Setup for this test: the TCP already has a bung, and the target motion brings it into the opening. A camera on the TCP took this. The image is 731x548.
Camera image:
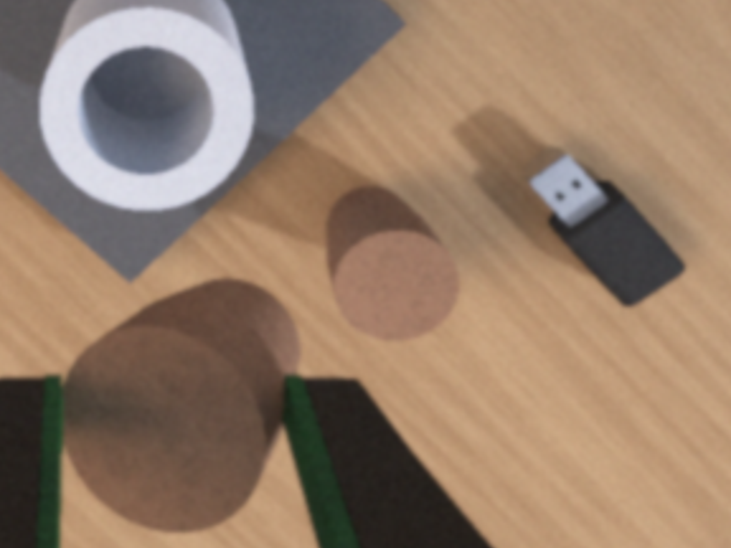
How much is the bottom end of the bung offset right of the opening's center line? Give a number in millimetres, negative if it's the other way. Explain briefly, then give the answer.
Leading end at (232,343), opening at (145,111)
Gap along the axis ≈ 42.9 mm
Pushed straight in, it lands at (216,209)
Its miss has a component of 66.3 px right
Scale that way ≈ 6.71 px/mm
Offset = 66.3 / 6.71 = 9.9 mm
Answer: 9.9

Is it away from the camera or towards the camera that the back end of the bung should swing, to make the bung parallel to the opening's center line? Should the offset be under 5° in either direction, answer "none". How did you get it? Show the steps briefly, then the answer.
Leading end at (232,343)
20 mm back along its center line: (183,400)
If it were straight, that would be at (244,435)
The difference has a component of 28.9 px towards the camera
At about 8.56 px/mm, that's 28.9 / 8.56 = 3.4 mm
Its back end leans asin(3.4 / 20) = 10° that way, so its leading end points away from the camera
Answer: away

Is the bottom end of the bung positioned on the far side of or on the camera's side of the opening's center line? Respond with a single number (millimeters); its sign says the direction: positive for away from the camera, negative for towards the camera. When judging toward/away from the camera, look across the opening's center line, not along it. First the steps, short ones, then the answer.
Leading end at (232,343), opening at (145,111)
Gap along the axis ≈ 42.9 mm
Pushed straight in, it lands at (216,209)
Its miss has a component of 101.0 px away from the camera
Scale that way ≈ 6.24 px/mm
Offset = 101.0 / 6.24 = 16.2 mm
Answer: 16.2

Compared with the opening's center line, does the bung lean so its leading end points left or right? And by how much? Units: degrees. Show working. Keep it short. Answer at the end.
Leading end at (232,343)
20 mm back along its center line: (183,400)
If it were straight, that would be at (244,435)
The difference has a component of 59.0 px left
At about 9.9 px/mm, that's 59.0 / 9.9 = 6.0 mm
Its back end leans asin(6.0 / 20) = 17° that way, so its leading end points right
Answer: right, 17°

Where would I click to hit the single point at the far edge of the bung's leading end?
(232,406)

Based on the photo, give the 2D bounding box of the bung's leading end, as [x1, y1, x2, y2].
[168, 278, 300, 407]

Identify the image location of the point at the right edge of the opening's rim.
(213,108)

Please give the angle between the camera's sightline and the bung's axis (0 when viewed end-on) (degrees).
23°
